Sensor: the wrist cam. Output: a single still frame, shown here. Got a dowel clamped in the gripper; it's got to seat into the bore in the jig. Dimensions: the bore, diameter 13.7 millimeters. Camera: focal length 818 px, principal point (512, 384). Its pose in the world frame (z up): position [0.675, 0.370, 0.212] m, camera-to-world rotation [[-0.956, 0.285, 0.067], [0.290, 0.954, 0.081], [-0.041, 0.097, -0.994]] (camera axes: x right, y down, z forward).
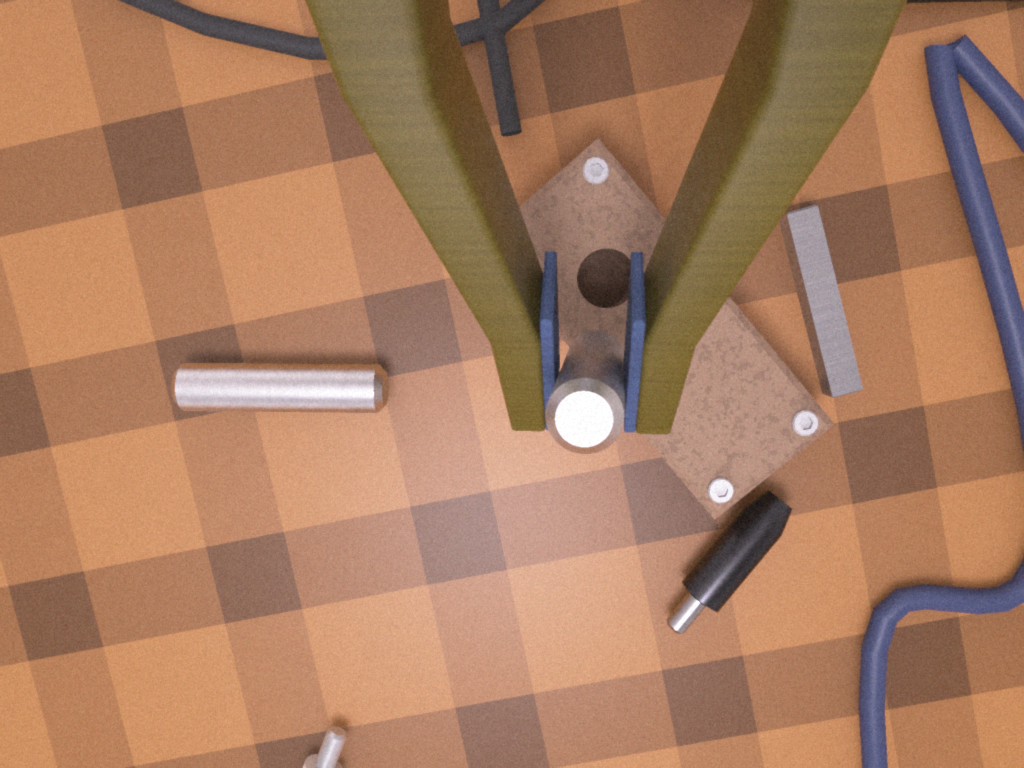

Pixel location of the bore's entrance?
(606, 278)

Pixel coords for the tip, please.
(596, 357)

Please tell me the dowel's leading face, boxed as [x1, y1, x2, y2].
[575, 337, 616, 377]

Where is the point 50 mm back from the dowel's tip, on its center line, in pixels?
(585, 413)

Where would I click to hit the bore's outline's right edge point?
(636, 278)

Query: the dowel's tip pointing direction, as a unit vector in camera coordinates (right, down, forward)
[0.13, -0.21, 0.97]

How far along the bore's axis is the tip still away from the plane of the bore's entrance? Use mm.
Can't tell exactly when looking along the axis: probably 1 to 21 mm. A look from the side would settle it.

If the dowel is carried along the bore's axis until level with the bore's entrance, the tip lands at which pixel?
(593, 354)

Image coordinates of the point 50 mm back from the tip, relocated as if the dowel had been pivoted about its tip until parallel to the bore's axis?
(615, 377)

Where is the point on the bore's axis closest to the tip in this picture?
(610, 276)

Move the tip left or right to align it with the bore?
right

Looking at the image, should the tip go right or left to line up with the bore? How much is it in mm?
right, 2.9 mm

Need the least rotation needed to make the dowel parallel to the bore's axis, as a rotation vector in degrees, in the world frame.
[5, -7, 0]

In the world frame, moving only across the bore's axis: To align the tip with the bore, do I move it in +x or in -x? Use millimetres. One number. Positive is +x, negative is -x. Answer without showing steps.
-7.9

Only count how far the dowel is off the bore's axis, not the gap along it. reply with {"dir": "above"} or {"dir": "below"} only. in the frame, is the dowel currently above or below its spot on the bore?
{"dir": "below"}

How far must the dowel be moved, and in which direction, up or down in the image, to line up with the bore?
17.5 mm up

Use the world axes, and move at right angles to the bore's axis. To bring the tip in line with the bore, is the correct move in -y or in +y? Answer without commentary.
-y

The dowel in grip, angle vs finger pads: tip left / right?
right

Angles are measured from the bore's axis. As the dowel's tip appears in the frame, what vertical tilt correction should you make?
Tip tilted down

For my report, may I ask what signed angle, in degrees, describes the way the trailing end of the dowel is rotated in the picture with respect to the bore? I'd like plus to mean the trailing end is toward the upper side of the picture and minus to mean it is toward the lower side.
-6.7°

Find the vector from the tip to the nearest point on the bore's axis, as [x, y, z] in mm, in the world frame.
[-7.9, -15.9, 0.0]

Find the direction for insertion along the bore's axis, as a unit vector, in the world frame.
[0.00, 0.00, -1.00]

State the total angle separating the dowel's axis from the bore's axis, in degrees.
8.7°

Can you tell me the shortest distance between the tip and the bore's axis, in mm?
17.7 mm
